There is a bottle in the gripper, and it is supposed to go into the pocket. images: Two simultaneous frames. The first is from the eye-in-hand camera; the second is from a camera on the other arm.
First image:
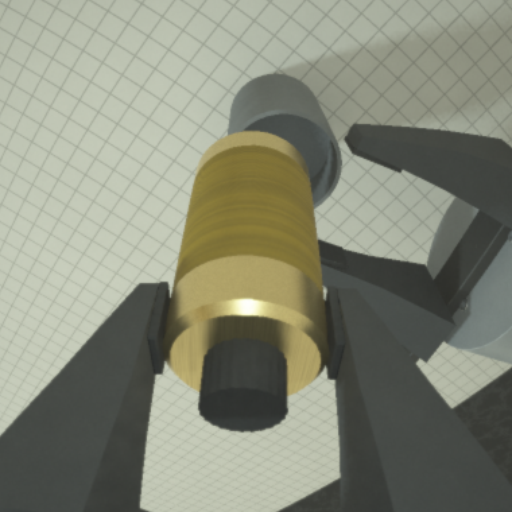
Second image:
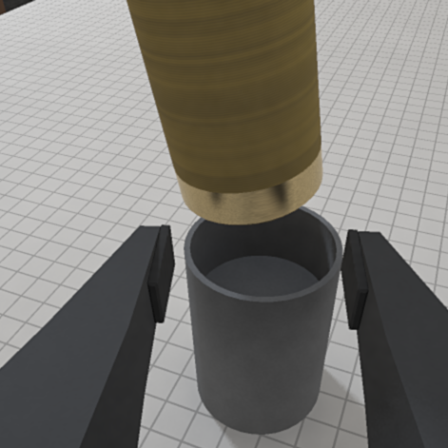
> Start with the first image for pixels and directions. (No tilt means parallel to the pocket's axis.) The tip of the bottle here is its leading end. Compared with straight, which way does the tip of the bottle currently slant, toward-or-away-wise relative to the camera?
Toward the camera

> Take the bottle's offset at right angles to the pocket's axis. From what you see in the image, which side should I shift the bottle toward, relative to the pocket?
The right

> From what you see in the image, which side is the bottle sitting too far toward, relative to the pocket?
The left

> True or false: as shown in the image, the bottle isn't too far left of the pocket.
False

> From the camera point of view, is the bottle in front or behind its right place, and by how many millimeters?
In front, 1.4 mm

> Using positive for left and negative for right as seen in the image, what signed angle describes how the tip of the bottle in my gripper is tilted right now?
-2.0°

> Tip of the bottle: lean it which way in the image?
Left

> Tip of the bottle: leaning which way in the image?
Right
